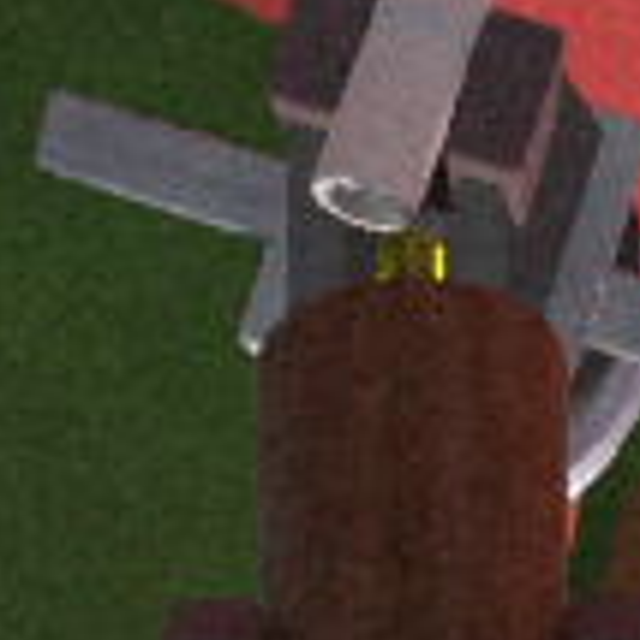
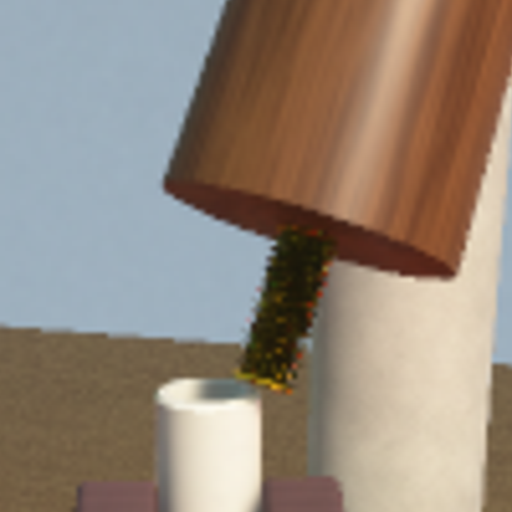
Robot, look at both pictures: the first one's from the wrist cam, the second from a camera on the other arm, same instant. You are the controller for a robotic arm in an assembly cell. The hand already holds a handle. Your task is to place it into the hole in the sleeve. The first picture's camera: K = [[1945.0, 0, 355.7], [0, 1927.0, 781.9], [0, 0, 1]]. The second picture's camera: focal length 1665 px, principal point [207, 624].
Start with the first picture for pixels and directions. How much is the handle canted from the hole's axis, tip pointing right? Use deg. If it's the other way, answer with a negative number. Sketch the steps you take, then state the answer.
Tip at [408, 247]
30 mm back along its center line: [411, 531]
If it were straight, that would be at [300, 552]
The difference has a component of 93.7 px right
At about 11.55 px/mm, that's 93.7 / 11.55 = 8.1 mm
Its back end leans asin(8.1 / 30) = 16° that way, so its tip points left
So: -16
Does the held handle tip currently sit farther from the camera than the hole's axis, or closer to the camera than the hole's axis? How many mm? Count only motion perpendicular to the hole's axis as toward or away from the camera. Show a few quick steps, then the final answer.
The first picture: tip at [408, 247], hole at [361, 205]
The second picture: tip at [262, 385], hole at [207, 391]
Let g be the gap along the axis, d the offset away from the first picture's camera, and s the offset to the right in the first picture
s ≈ 5.2 mm
In the first picture it looks 2.0 mm out along the axis: 0.93 g + 0.38 d - 0.01 s = 2.0
In the second picture it looks 0.5 mm out along the axis: 0.96 g - 0.28 d - 0.03 s = 0.5
Solving: g = 1.3 mm, d = 2.2 mm
So: Farther, 2.2 mm
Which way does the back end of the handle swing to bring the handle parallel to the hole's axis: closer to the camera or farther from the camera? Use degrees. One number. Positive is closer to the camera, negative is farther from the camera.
-20
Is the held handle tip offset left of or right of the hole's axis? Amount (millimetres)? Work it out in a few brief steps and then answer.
Tip at [408, 247], hole at [361, 205]
Gap along the axis ≈ 1.3 mm
Pushed straight in, it lands at [413, 234]
Its miss has a component of 58.4 px right
Scale that way ≈ 11.16 px/mm
Offset = 58.4 / 11.16 = 5.2 mm
So: Right, 5.2 mm
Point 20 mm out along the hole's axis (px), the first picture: [288, 409]
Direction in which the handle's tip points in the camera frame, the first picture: [0.00, -0.92, 0.40]
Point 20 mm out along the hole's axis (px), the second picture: [204, 169]
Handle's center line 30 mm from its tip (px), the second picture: [362, 58]
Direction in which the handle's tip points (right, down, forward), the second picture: [-0.29, 0.95, 0.11]
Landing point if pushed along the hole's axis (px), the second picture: [262, 399]
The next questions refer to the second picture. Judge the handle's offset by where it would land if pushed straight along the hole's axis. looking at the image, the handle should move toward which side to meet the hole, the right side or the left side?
the left side
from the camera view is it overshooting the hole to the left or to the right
to the right
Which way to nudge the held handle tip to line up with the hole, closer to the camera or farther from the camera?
Farther
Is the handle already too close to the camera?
Yes
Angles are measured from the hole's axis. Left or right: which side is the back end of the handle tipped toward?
Right
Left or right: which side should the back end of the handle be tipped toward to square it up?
Left
